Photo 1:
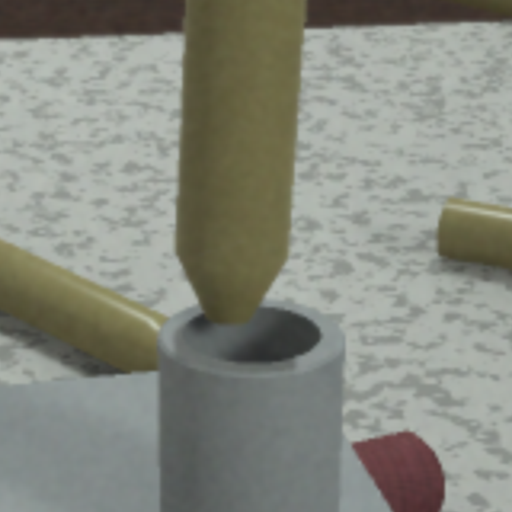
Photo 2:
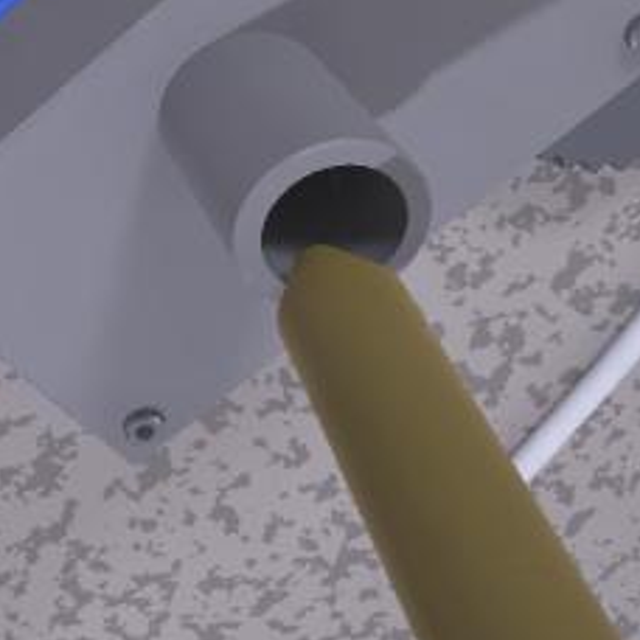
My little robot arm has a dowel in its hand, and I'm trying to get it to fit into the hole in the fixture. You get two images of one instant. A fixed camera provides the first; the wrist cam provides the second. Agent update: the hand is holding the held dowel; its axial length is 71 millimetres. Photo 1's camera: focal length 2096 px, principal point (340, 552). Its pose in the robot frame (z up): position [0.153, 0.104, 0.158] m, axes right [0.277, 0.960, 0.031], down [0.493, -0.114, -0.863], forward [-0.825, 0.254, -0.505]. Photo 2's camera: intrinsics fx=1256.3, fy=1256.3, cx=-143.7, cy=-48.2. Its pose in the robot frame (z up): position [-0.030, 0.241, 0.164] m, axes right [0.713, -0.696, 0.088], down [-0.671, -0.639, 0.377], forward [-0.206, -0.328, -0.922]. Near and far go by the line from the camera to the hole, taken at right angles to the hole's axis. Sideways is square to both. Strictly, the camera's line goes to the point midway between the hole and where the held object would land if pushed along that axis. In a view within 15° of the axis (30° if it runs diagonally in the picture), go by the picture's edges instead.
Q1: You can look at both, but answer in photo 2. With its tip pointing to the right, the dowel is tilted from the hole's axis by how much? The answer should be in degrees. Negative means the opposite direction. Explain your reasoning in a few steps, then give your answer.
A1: Tip at (317, 265)
30 mm back along its center line: (448, 513)
If it were straight, that would be at (490, 510)
The difference has a component of 35.8 px to the left
At about 13.71 px/mm, that's 35.8 / 13.71 = 2.6 mm
Its rear end leans asin(2.6 / 30) = 5° that way, so its tip points to the right
Answer: 5
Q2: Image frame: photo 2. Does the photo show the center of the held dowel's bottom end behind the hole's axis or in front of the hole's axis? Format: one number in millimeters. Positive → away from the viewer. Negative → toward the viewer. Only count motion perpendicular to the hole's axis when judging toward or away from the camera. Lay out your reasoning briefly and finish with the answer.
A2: Photo 2: tip at (317, 265), hole at (334, 229)
Photo 1: tip at (228, 318), hole at (251, 333)
Let g be the gap along the axis, d the offset away from photo 2's camera, and s the offset to the right in photo 2
s ≈ -3.2 mm
In photo 2 it looks 1.8 mm out along the axis: 0.68 g + 0.74 d + 0.01 s = 1.8
In photo 1 it looks 1.6 mm out along the axis: 0.91 g - 0.05 d - 0.41 s = 1.6
Solving: g = 0.4 mm, d = 2.1 mm
Answer: 2.1
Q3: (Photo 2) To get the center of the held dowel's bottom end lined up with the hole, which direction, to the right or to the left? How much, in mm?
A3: Right, 3.2 mm
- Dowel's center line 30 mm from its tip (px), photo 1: (244, 28)
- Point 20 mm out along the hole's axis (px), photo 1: (253, 148)
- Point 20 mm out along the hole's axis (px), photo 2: (443, 373)
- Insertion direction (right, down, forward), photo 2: [-0.09, -0.38, 0.92]
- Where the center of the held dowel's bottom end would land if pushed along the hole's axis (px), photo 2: (315, 262)
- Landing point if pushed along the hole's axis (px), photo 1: (228, 321)
